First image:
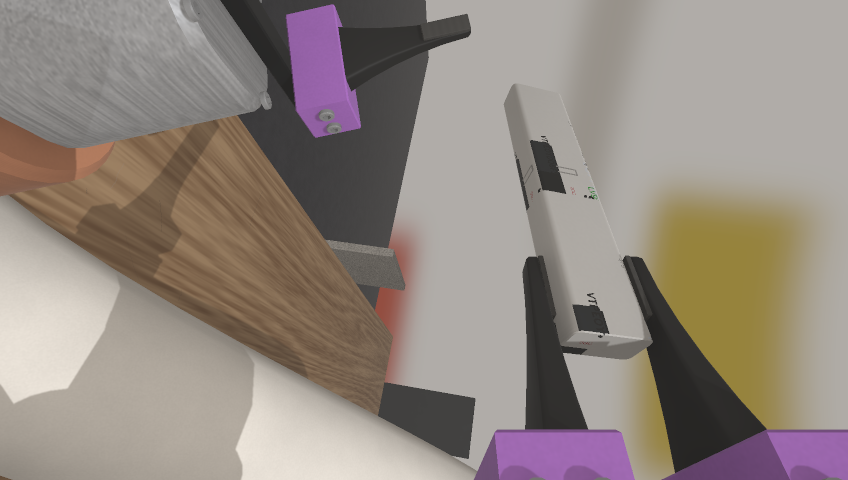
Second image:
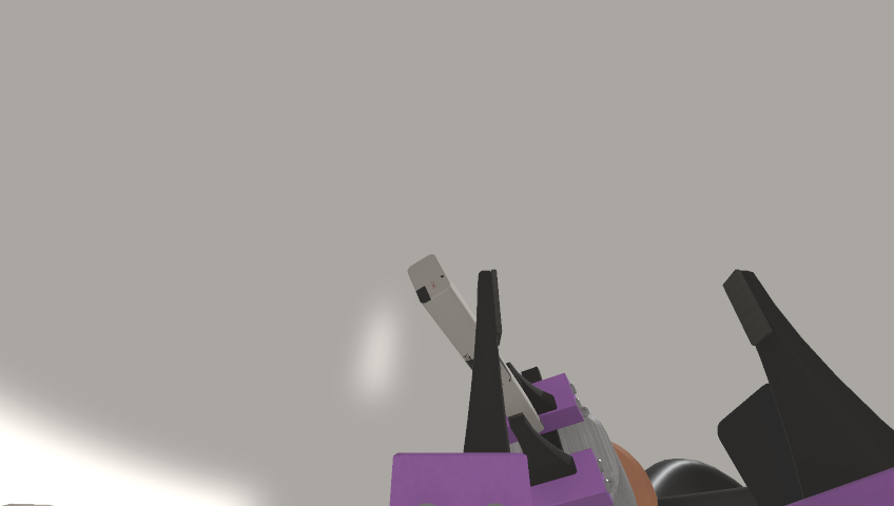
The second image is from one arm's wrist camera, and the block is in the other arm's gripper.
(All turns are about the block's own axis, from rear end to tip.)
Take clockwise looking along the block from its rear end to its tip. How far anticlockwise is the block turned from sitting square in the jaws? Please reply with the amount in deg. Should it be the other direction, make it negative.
-14

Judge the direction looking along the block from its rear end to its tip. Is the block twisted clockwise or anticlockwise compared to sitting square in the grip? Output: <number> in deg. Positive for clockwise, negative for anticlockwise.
+14
